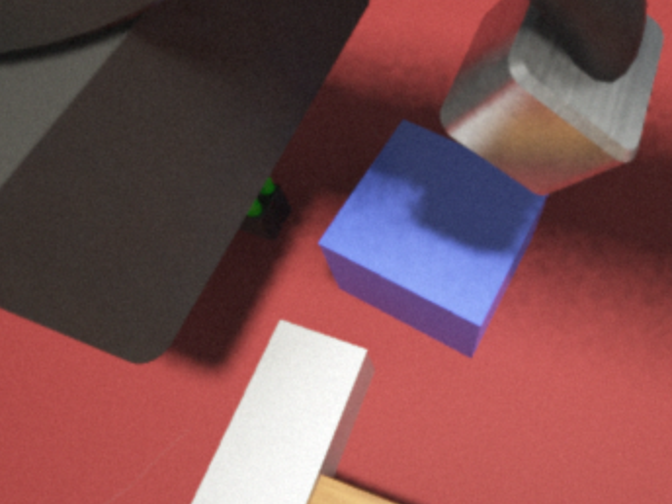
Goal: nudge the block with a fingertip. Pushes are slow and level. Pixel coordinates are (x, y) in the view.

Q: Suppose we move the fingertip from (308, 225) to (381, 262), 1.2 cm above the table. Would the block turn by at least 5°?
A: Yes.
